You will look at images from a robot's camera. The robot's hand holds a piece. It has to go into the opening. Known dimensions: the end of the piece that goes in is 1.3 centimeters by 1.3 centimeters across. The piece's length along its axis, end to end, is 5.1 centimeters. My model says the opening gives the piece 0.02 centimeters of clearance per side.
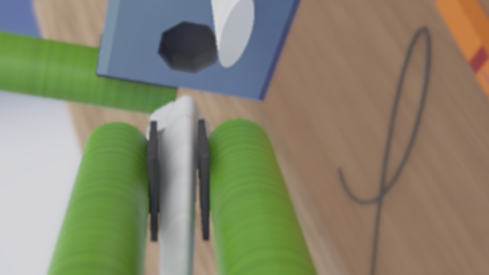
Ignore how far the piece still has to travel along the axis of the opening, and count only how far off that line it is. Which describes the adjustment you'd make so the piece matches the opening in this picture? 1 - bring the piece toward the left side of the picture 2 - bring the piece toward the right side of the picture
2

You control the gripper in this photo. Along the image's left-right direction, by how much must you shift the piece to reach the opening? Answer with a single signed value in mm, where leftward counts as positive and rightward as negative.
-2.4 mm
